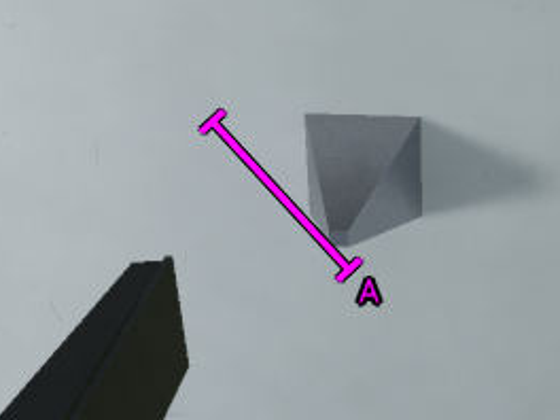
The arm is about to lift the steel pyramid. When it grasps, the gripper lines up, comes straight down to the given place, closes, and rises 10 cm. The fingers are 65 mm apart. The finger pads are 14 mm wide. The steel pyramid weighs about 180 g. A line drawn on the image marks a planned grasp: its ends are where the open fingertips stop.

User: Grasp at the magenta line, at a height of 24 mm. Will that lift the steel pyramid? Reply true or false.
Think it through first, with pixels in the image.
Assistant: Open fingertips: [212, 121] and [348, 269]
Way in: clear.
The fingers overlap it by 9 mm from their tips.
They meet a corner or a slope.
That's too steep for friction to hold.
Answer: false
